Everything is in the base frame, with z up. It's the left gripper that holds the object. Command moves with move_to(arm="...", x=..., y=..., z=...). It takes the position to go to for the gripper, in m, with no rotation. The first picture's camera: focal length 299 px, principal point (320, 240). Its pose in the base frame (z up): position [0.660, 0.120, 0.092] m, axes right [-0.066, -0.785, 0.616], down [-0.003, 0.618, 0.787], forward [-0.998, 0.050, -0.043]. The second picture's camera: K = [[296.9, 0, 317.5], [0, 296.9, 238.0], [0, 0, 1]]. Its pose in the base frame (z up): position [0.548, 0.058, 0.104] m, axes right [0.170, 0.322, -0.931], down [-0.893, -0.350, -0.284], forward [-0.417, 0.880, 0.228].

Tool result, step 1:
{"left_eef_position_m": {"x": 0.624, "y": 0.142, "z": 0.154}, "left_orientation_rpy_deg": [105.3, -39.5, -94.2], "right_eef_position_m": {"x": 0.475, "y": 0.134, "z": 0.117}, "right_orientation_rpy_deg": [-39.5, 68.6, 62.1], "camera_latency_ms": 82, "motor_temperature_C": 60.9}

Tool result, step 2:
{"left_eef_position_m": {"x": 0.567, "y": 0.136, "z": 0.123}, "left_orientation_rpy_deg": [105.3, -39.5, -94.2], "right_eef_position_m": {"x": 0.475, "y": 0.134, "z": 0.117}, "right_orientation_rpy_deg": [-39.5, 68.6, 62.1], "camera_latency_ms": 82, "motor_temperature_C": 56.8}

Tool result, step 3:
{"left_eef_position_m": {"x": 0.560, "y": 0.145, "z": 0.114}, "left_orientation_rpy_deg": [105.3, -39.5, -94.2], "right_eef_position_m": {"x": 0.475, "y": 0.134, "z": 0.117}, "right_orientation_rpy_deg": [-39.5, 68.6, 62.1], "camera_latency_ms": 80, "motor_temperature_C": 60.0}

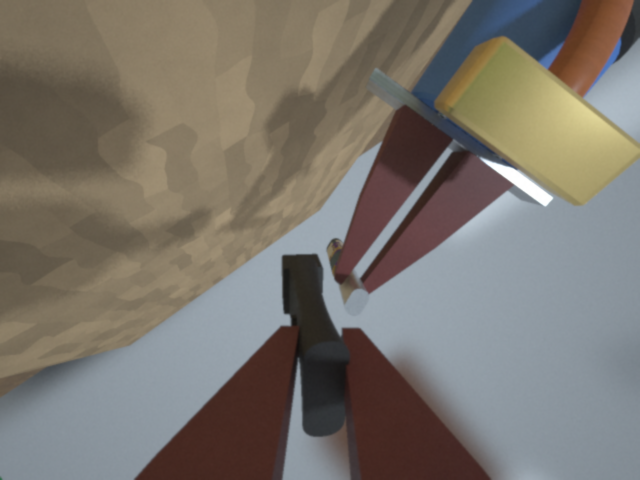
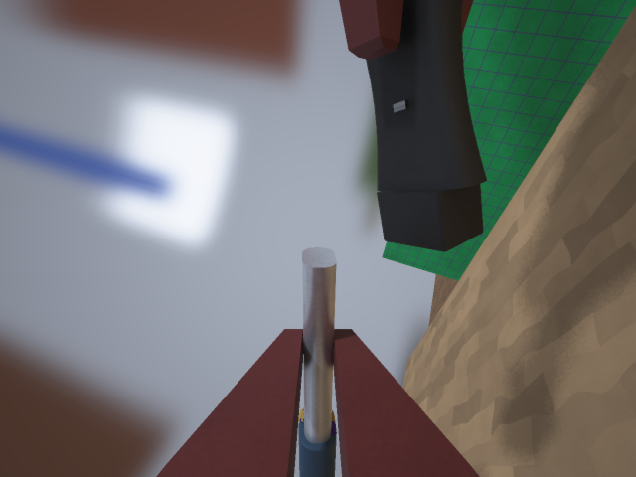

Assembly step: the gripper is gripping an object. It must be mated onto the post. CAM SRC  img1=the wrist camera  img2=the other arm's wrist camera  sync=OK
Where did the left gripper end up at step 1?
{"x": 0.624, "y": 0.142, "z": 0.154}
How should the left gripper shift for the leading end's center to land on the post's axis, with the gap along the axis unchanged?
move_to(arm="left", x=0.555, y=0.132, z=0.144)
